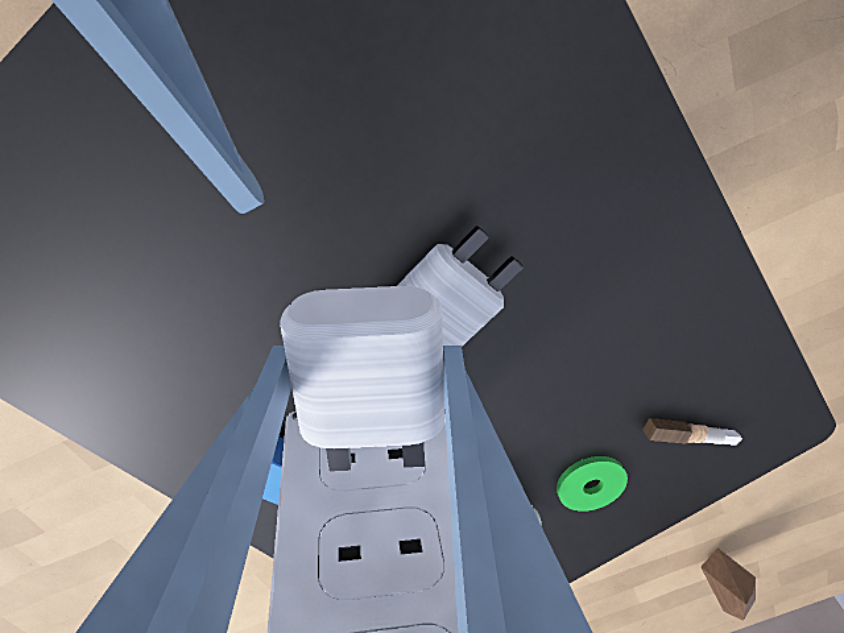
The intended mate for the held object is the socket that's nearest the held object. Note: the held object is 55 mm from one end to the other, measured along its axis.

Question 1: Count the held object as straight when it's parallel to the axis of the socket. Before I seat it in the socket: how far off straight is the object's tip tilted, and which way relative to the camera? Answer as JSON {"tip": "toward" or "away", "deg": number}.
{"tip": "toward", "deg": 2}
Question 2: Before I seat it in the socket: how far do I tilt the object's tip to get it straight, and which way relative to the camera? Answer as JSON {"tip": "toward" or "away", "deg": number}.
{"tip": "away", "deg": 2}
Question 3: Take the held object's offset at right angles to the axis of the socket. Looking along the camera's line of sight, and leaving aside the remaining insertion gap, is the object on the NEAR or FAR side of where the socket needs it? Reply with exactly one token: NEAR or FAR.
NEAR
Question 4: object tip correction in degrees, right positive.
-2
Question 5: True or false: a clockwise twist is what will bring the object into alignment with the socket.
False
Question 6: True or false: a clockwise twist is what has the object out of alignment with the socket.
True
